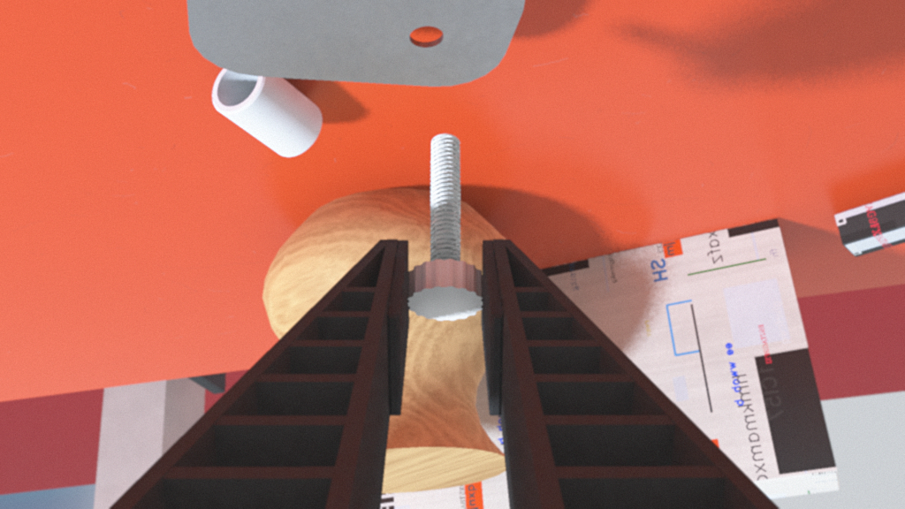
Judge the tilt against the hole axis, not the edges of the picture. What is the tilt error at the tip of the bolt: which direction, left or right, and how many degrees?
Right, 4°

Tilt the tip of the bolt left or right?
Left

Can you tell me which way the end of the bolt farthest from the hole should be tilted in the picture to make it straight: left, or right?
Right

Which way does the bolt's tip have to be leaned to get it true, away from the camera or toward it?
Toward

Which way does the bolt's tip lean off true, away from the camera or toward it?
Away

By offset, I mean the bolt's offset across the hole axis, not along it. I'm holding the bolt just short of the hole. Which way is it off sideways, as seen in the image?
Right.

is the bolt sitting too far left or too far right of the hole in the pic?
too far right

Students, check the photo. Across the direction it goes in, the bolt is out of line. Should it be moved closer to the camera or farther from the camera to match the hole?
Closer

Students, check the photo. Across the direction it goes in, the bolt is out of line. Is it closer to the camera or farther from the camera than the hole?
Farther

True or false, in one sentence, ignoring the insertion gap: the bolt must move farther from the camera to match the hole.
False, it must not move farther from the camera.
